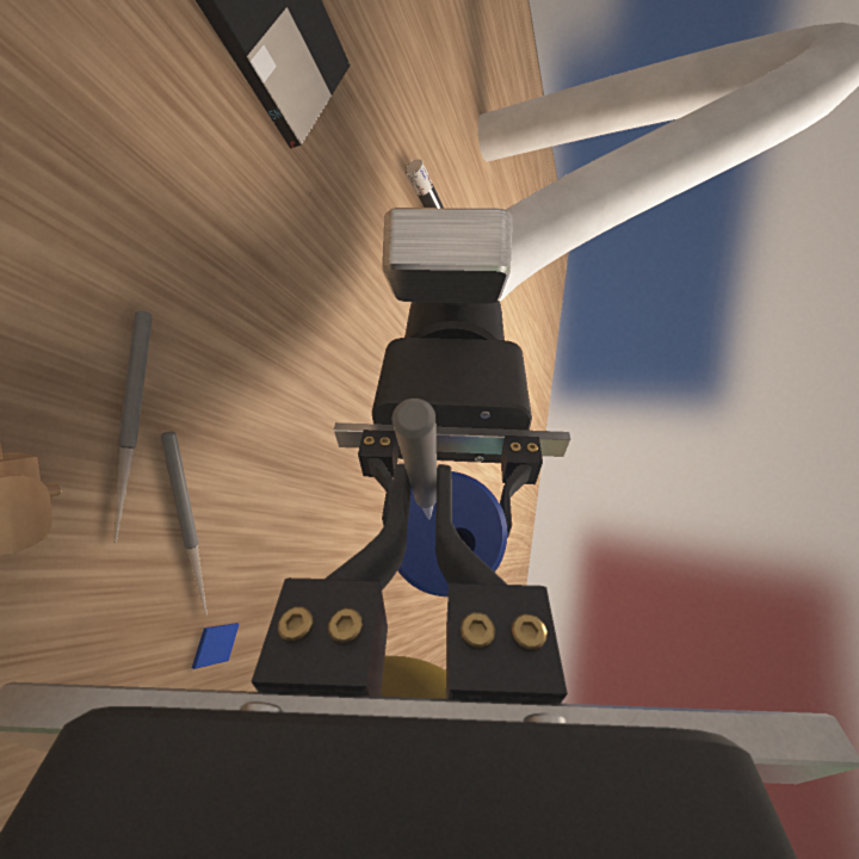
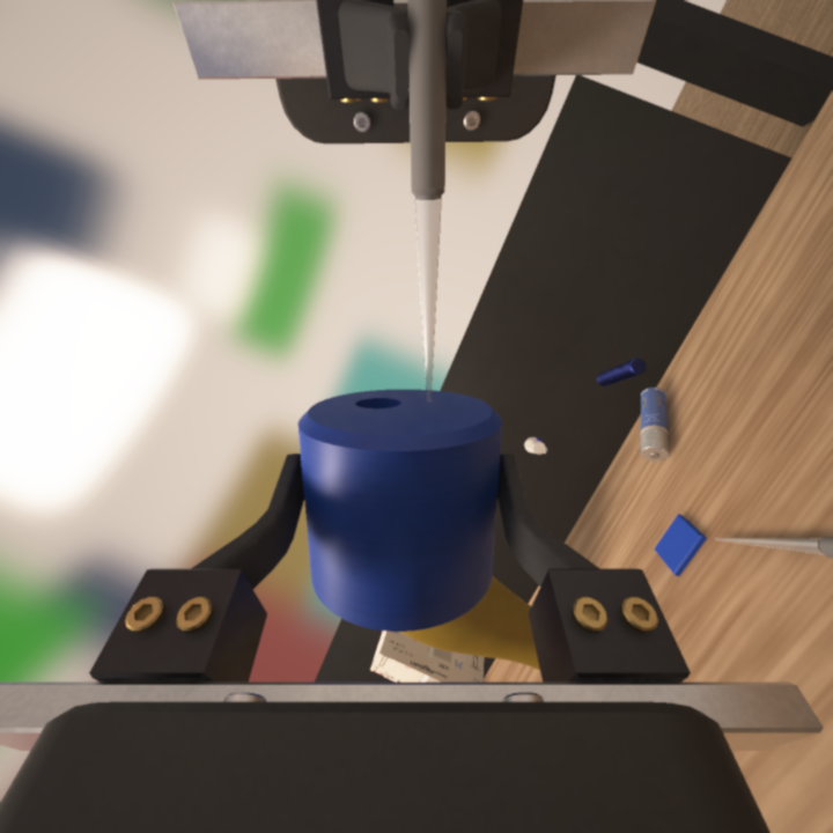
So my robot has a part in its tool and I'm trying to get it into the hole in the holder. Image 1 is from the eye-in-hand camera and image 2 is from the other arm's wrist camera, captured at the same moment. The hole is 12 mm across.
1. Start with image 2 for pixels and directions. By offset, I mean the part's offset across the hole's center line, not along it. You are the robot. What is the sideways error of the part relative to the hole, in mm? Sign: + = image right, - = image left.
+12.7 mm
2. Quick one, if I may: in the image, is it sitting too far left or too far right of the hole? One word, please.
right
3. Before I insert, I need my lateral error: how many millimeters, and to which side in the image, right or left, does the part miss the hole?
12.7 mm, right
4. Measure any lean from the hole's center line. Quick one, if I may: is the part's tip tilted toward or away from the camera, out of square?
Away
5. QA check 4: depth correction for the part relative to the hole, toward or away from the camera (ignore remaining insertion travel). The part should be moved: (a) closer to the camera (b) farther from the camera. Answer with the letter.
b
